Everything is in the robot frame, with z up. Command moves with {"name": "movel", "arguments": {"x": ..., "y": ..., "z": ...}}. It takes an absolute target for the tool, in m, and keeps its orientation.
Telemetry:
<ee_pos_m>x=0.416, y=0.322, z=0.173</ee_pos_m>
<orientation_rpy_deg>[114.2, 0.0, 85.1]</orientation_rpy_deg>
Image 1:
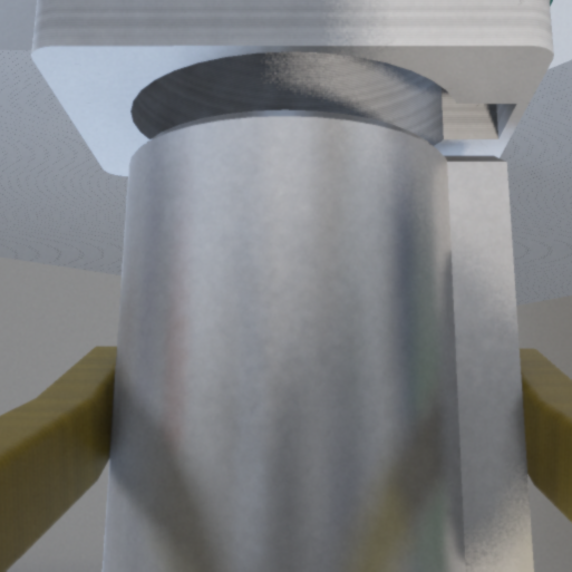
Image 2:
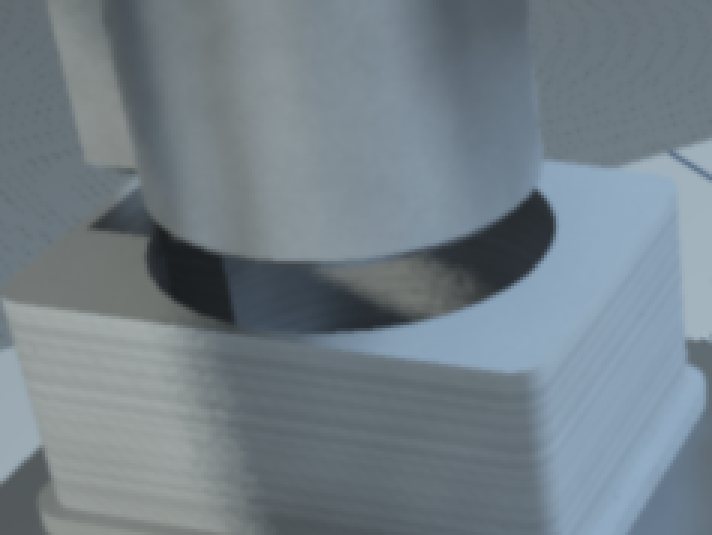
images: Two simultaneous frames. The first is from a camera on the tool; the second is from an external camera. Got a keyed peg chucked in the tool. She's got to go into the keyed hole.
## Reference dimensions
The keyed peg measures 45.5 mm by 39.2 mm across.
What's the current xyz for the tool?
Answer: x=0.416, y=0.322, z=0.173

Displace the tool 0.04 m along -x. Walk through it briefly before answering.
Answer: Now at x=0.416, y=0.322, z=0.173
Move by x=-0.040, y=0.000, z=0.000
x: 0.416 - 0.040 = 0.376
y: 0.322 + 0.000 = 0.322
z: 0.173 + 0.000 = 0.173
Final answer: {"name": "movel", "arguments": {"x": 0.376, "y": 0.322, "z": 0.173}}

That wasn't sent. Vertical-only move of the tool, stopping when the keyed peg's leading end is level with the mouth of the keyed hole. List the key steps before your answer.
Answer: Now at x=0.416, y=0.322, z=0.173
Move by x=0.000, y=0.000, z=-0.006
x: 0.416 + 0.000 = 0.416
y: 0.322 + 0.000 = 0.322
z: 0.173 - 0.006 = 0.167
Final answer: {"name": "movel", "arguments": {"x": 0.416, "y": 0.322, "z": 0.167}}
